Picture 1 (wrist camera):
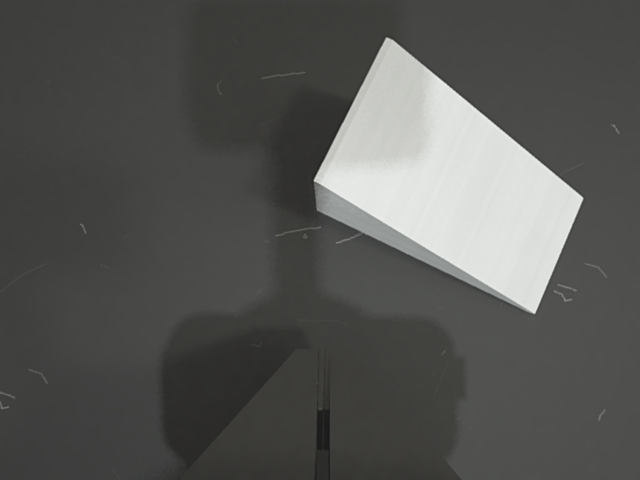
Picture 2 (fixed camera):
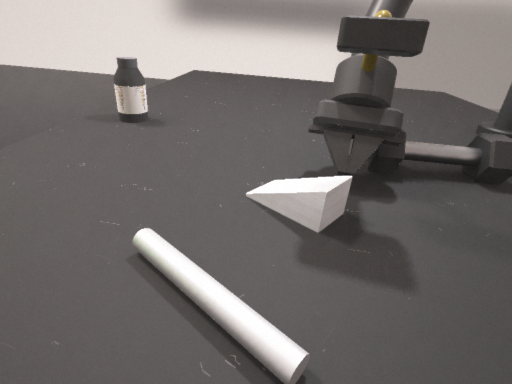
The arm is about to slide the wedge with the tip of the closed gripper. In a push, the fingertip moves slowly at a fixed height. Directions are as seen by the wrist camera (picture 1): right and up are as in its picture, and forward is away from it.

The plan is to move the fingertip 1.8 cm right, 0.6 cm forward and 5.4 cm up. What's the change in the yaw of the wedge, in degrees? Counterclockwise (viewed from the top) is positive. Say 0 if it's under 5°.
-15

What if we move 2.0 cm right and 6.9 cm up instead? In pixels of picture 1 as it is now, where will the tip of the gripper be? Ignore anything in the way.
[386, 149]

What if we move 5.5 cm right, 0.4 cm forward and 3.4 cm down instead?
[492, 467]

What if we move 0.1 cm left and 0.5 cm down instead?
[320, 382]

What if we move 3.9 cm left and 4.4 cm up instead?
[200, 229]
